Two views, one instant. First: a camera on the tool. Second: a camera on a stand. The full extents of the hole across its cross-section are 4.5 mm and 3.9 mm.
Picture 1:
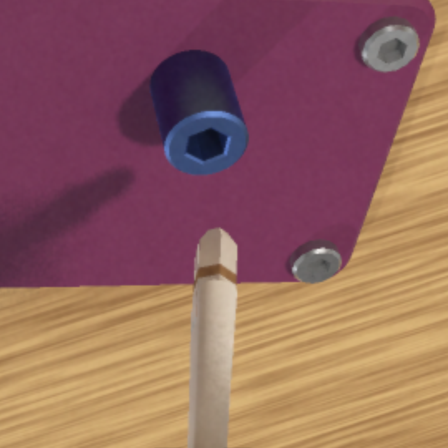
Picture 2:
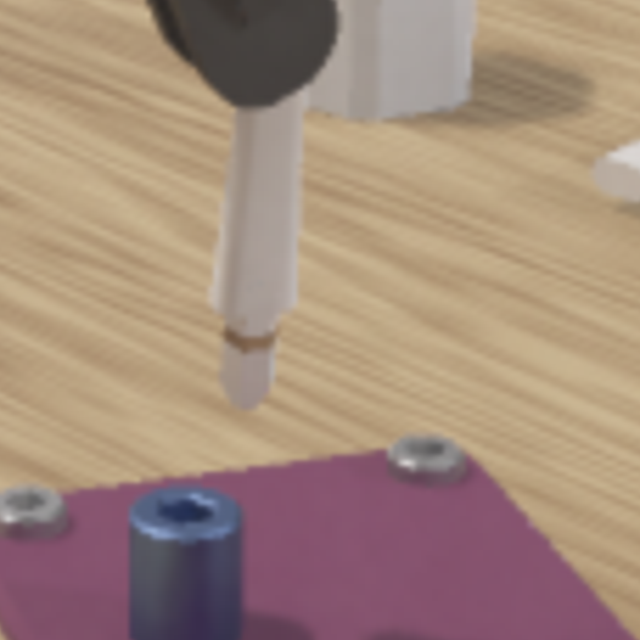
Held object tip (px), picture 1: (217, 235)
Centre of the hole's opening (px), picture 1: (207, 146)
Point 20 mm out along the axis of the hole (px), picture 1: (248, 295)
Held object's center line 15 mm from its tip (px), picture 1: (211, 350)
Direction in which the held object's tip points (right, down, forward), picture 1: [0.00, -0.65, 0.76]
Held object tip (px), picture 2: (244, 401)
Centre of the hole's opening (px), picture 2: (186, 509)
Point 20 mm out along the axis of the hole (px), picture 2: (188, 260)
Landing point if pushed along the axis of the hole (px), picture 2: (243, 499)
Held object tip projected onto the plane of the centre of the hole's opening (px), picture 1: (202, 179)

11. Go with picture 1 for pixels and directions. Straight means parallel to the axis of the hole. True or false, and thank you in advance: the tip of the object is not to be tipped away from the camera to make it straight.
True

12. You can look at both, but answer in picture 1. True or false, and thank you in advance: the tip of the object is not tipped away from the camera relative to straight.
False

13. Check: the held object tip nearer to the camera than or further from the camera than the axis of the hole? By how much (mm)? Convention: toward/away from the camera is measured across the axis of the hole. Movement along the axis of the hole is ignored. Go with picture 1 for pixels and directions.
4 mm further

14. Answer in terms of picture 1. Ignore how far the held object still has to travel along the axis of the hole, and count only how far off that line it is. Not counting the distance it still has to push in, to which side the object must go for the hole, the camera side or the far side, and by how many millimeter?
To the camera side, 4 mm.

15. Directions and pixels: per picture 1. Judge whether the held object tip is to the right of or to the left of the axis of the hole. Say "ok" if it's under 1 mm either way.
Left

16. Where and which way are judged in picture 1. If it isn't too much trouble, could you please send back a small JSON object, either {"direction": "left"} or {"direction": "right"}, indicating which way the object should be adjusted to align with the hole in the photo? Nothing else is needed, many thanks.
{"direction": "right"}

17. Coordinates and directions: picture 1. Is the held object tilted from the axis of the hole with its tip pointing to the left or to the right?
Right

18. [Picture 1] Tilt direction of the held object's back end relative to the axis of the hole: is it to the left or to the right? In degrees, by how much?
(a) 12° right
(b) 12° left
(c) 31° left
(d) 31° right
b

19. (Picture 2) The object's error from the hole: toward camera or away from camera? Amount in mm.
Away from camera, 2 mm.

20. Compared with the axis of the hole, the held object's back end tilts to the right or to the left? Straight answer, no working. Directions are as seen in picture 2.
Right

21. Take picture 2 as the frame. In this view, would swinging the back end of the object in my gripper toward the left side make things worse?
No
